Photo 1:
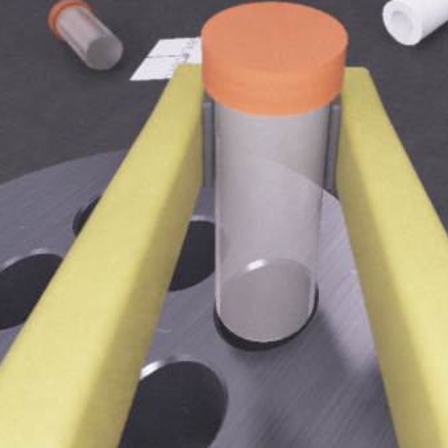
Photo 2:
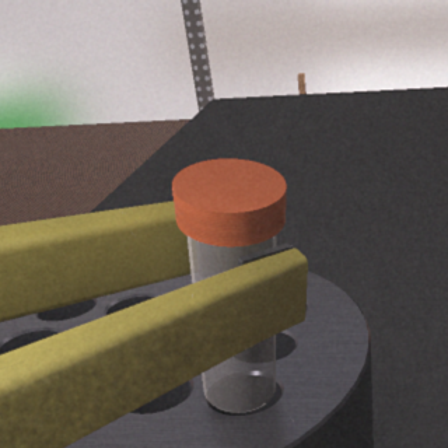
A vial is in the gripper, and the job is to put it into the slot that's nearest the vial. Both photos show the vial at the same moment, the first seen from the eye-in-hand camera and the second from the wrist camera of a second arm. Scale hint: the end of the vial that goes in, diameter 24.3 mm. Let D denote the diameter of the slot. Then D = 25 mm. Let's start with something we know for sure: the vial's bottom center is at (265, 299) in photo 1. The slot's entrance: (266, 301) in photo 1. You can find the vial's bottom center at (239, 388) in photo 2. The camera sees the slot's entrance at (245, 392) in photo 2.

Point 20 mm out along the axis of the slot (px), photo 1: (249, 243)
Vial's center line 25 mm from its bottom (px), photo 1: (268, 223)
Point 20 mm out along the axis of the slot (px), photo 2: (236, 342)
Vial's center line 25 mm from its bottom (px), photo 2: (237, 332)
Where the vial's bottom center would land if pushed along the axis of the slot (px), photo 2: (240, 394)
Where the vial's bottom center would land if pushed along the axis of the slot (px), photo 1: (267, 307)
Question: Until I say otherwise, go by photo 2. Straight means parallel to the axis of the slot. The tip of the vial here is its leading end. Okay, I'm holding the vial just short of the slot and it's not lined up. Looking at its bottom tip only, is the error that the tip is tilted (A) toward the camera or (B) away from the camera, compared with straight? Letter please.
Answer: B
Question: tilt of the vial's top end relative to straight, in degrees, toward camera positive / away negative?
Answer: +12°
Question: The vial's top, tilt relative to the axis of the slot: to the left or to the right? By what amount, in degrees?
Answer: Right, 5°
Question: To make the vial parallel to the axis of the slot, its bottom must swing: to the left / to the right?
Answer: Right
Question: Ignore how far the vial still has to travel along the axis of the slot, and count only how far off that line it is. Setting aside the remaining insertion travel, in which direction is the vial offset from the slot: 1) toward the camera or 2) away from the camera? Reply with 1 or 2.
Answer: 1
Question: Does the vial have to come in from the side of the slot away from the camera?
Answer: No
